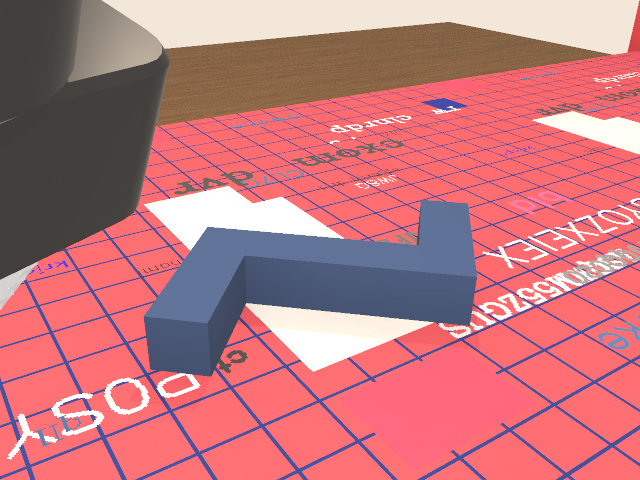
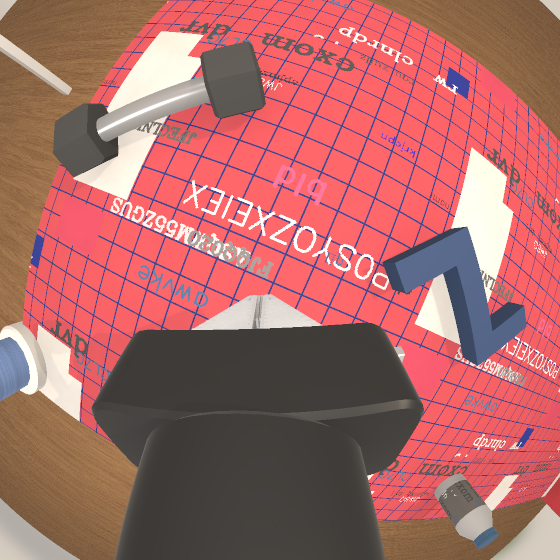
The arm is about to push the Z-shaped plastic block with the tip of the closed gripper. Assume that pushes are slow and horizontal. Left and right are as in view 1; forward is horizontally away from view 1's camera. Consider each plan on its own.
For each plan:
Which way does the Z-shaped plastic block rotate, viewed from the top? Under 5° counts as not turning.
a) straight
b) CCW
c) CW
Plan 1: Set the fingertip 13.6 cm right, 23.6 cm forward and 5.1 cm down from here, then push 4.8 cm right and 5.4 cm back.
c
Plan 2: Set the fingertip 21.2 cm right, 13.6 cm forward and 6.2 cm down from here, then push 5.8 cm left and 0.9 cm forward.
a
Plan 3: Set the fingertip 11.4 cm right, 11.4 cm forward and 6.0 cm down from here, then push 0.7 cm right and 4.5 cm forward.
b
